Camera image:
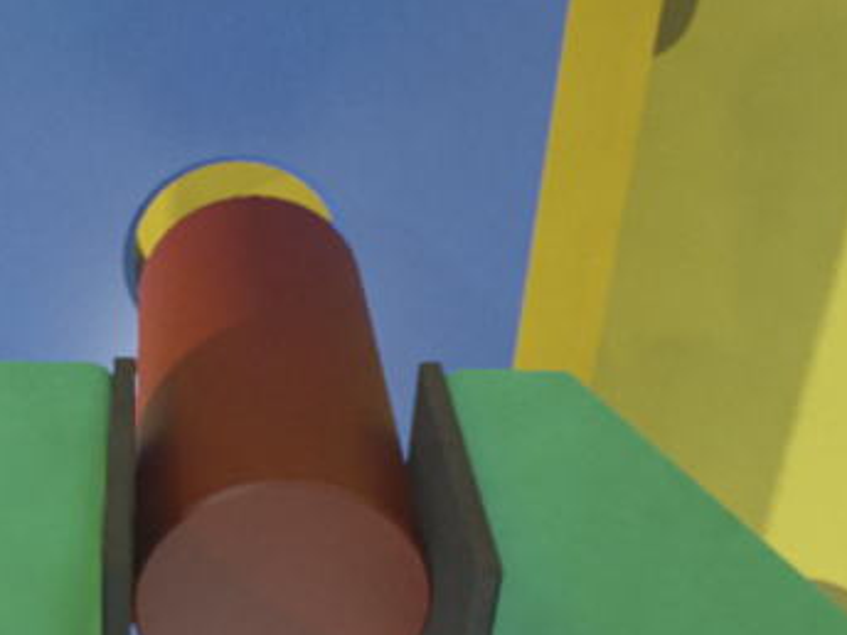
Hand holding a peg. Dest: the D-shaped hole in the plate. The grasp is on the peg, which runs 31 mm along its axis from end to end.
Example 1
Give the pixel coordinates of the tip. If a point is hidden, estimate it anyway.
(249, 294)

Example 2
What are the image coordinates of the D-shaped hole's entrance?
(236, 262)

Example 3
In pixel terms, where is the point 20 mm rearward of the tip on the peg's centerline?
(268, 471)

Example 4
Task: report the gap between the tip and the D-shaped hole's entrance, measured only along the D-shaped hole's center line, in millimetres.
17

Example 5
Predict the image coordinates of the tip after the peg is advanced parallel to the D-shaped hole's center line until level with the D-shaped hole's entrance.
(239, 188)

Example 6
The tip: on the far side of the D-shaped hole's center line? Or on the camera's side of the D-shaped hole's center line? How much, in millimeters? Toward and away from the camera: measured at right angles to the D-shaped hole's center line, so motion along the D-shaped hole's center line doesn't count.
6 mm to the camera's side

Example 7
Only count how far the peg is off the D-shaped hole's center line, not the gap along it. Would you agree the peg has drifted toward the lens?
Yes

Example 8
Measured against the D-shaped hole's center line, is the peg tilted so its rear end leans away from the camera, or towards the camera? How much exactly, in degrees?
0.7° away

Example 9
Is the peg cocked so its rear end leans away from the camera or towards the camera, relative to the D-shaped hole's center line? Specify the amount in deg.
0.7° away

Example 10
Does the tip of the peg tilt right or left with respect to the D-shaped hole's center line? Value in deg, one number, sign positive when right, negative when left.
-0.2

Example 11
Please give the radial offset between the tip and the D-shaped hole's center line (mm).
6
